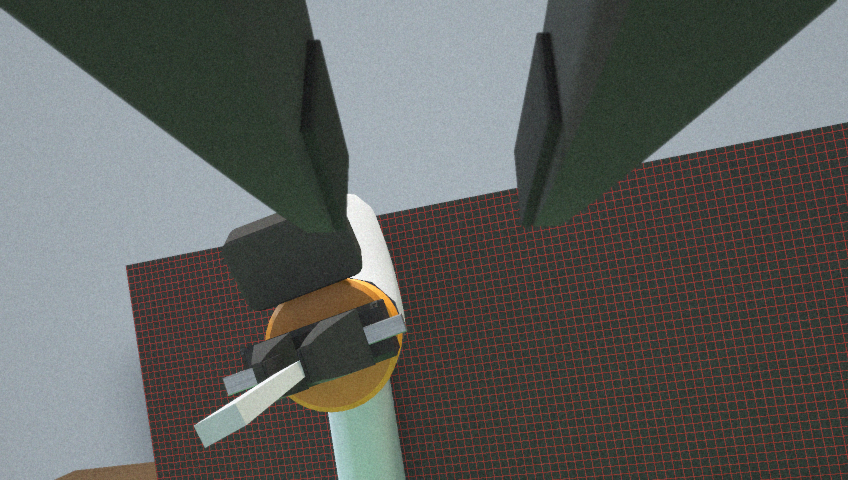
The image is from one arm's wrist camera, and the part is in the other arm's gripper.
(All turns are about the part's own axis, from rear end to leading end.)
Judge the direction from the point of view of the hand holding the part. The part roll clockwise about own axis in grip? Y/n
Yes
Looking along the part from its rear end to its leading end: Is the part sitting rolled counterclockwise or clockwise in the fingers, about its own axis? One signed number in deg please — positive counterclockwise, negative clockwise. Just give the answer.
-9
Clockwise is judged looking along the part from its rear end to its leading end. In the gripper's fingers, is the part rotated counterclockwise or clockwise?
Clockwise
